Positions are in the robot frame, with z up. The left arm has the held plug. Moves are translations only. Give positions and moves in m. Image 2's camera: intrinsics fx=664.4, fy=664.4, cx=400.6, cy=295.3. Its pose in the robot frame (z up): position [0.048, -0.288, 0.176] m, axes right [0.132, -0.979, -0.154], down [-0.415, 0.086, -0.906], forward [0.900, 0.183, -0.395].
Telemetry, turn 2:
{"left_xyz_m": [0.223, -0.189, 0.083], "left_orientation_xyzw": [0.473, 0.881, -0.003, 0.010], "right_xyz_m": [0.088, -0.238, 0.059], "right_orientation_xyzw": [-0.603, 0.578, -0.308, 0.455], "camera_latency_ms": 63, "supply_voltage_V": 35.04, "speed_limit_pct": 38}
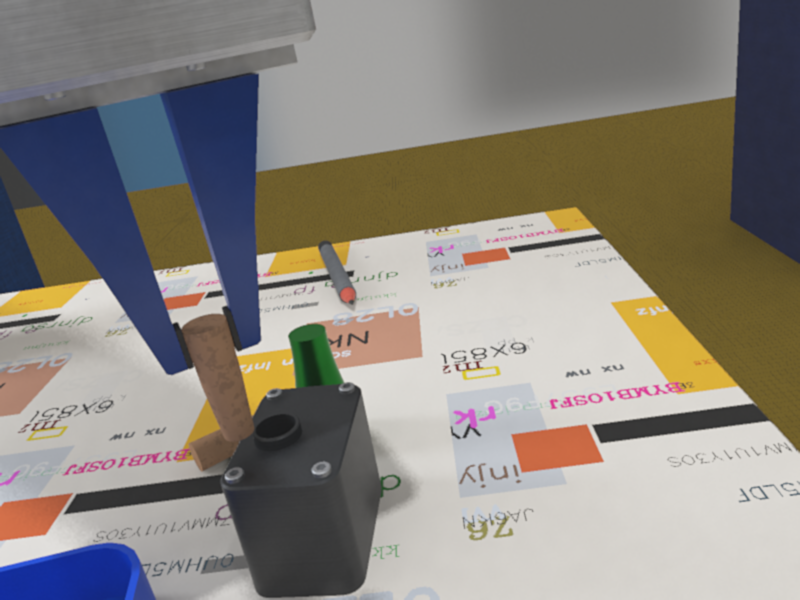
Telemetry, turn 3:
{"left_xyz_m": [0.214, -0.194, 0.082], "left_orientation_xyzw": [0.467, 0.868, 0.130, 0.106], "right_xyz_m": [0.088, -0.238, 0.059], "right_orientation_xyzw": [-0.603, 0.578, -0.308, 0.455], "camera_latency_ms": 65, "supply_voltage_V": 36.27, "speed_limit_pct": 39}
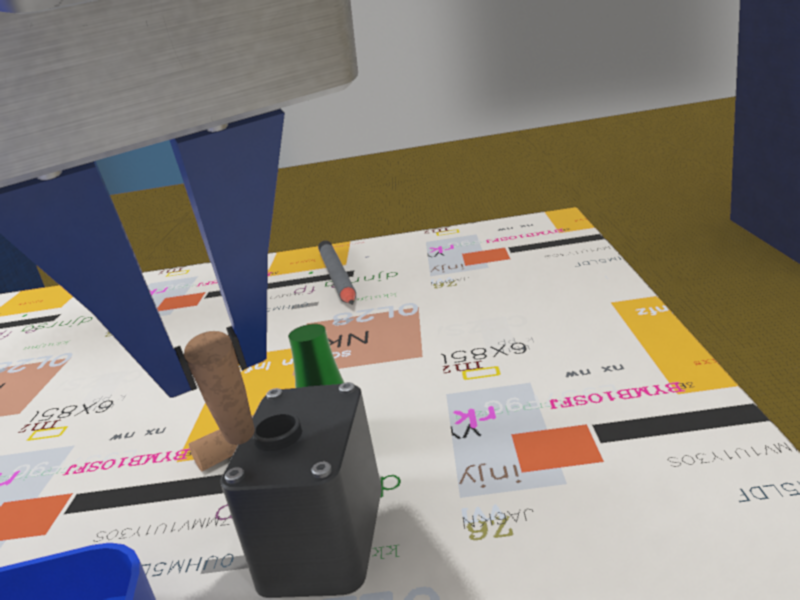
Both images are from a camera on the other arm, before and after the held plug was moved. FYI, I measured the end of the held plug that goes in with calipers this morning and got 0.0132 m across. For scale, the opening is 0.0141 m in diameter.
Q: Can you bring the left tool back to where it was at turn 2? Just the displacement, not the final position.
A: [0.009, 0.005, 0.001]
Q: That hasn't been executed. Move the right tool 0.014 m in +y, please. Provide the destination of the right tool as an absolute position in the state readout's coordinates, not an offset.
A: [0.088, -0.224, 0.059]
